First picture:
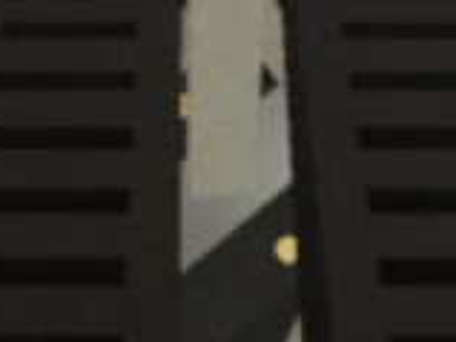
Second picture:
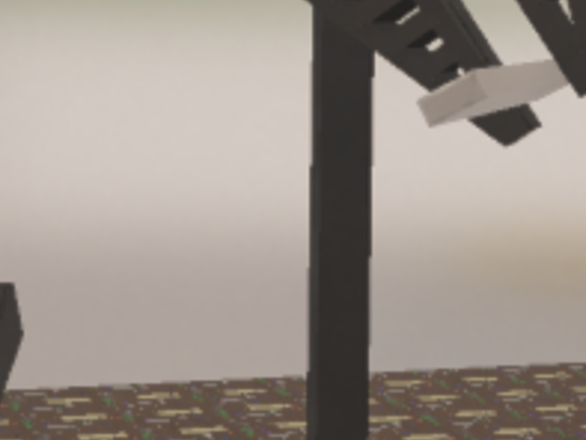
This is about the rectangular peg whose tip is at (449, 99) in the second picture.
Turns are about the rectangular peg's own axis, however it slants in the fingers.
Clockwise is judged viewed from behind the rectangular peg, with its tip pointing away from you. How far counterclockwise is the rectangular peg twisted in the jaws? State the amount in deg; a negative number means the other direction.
+6
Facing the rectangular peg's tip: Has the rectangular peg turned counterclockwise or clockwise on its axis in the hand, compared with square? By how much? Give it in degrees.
Clockwise, 6°
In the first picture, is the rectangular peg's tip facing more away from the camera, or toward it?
Away
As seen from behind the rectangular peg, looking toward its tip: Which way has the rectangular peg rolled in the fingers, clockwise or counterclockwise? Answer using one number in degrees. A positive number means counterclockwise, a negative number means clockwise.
+6
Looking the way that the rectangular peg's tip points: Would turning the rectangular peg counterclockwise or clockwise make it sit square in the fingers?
Clockwise
